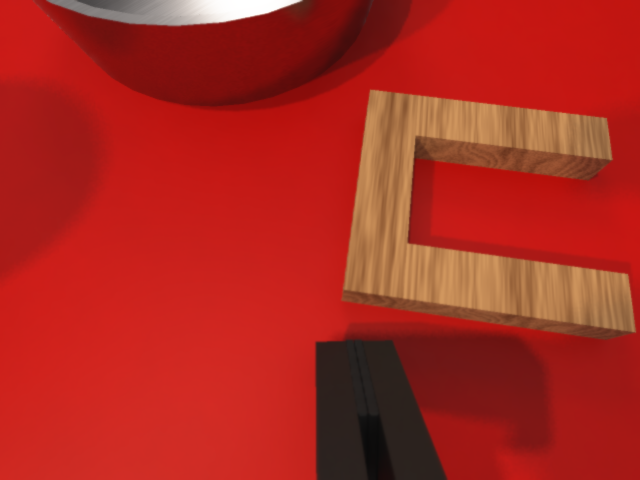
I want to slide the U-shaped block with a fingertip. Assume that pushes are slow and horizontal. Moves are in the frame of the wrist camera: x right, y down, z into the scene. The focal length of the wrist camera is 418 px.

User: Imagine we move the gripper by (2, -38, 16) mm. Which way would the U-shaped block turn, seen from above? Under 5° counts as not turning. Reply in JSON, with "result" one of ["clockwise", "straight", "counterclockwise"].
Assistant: {"result": "clockwise"}
